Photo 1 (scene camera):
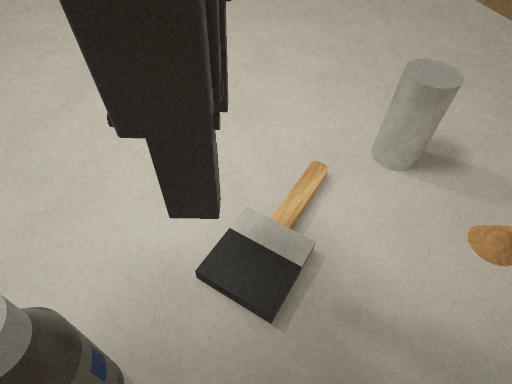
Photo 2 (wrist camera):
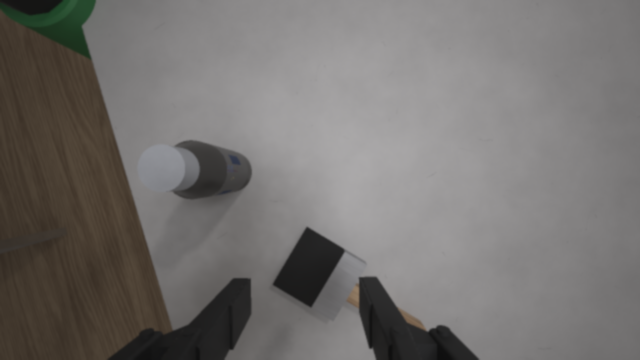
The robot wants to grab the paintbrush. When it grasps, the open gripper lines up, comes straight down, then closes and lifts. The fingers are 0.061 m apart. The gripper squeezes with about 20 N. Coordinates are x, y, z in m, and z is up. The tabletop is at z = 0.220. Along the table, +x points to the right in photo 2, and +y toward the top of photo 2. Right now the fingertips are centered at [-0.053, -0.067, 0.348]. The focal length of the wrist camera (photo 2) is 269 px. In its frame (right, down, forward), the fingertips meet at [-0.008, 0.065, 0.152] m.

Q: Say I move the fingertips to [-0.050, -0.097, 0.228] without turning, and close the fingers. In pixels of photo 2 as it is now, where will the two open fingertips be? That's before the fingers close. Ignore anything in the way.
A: [285, 272] and [345, 271]

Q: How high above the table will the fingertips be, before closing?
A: 0.008 m

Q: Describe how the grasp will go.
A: A finger hits the paintbrush on the way in.

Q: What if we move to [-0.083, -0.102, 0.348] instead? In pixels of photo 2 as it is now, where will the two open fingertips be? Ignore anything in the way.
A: [199, 356] and [306, 355]

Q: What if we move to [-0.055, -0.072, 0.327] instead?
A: [257, 288] and [352, 287]
